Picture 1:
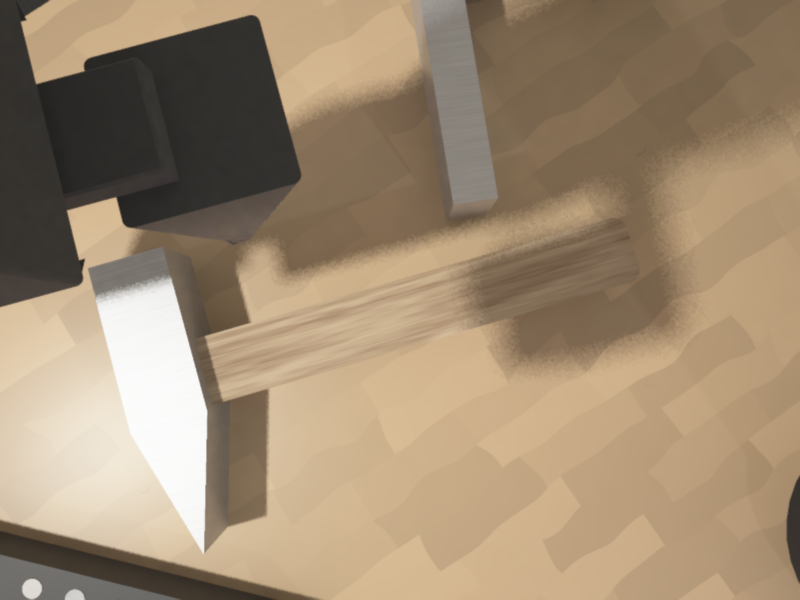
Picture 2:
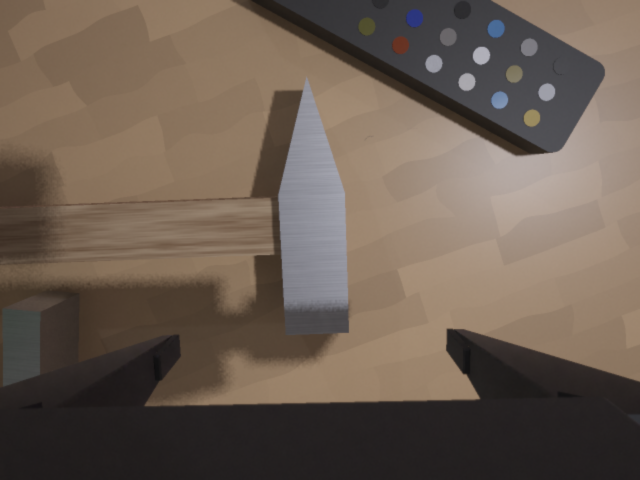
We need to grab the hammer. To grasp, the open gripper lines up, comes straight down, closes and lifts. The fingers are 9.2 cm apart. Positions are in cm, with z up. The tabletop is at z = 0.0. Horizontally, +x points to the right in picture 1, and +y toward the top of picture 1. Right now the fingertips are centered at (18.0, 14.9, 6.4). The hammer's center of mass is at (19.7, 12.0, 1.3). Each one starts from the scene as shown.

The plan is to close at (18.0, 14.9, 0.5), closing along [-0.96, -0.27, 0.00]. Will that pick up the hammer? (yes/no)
yes

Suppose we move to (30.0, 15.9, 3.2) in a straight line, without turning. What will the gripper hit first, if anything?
Nothing
